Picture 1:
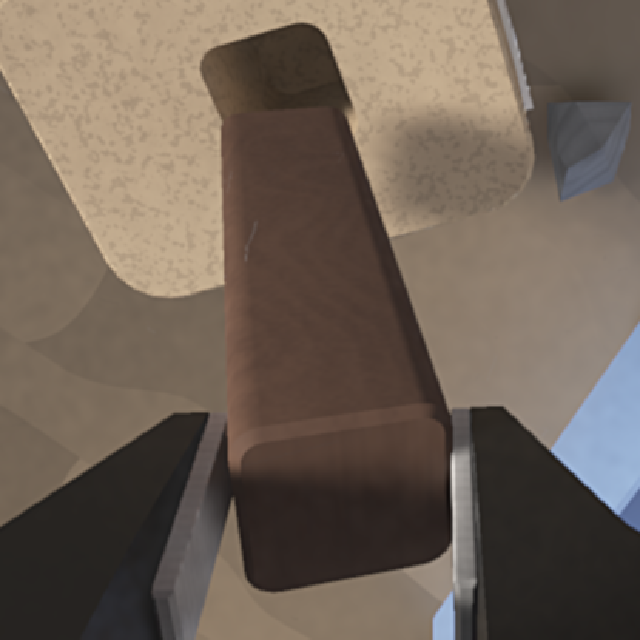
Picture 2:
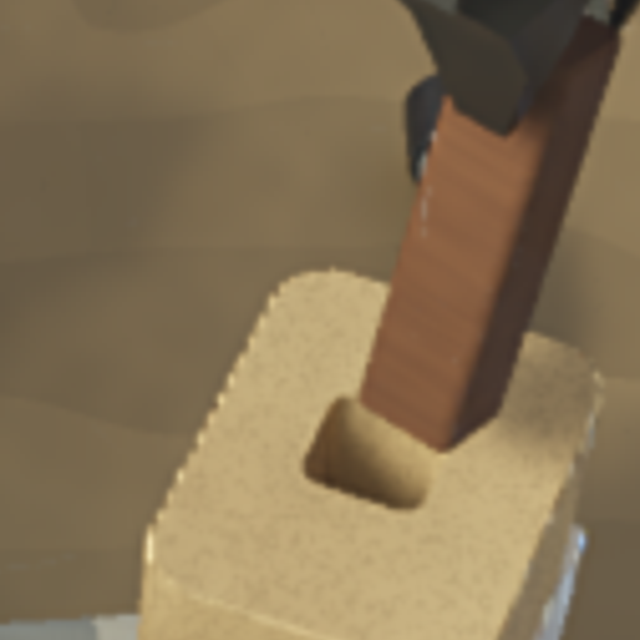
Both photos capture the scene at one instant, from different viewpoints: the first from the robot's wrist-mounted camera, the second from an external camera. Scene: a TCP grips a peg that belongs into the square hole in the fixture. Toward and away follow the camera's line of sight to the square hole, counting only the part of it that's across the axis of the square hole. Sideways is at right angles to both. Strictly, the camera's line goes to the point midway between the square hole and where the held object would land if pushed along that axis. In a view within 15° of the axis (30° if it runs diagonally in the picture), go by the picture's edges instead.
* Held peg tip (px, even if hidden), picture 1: (288, 165)
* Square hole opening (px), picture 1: (280, 96)
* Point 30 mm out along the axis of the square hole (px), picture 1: (252, 161)
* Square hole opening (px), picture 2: (377, 452)
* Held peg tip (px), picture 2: (427, 407)
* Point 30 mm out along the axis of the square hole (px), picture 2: (395, 344)
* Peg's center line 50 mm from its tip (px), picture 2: (495, 190)
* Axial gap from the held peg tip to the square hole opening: 0.0155 m
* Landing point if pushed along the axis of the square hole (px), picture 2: (417, 462)
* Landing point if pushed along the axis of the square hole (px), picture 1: (299, 132)

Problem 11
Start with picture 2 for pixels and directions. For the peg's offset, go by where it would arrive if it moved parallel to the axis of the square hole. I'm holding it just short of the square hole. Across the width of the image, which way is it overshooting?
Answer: To the right.

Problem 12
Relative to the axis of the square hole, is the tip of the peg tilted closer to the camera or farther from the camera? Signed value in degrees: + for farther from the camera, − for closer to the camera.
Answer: -10

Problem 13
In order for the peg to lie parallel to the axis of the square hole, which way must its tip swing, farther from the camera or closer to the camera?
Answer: Farther

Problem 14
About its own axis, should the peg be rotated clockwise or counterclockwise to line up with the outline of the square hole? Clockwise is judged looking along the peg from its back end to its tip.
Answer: Counterclockwise

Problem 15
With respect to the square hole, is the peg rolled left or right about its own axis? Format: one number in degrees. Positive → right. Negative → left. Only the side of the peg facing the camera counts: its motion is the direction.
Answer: -17

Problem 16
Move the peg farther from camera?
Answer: Yes

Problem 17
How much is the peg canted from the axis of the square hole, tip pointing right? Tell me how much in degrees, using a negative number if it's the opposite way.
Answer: -6

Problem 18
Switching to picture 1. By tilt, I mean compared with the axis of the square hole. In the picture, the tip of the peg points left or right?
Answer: left

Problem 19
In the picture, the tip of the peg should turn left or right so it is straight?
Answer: right
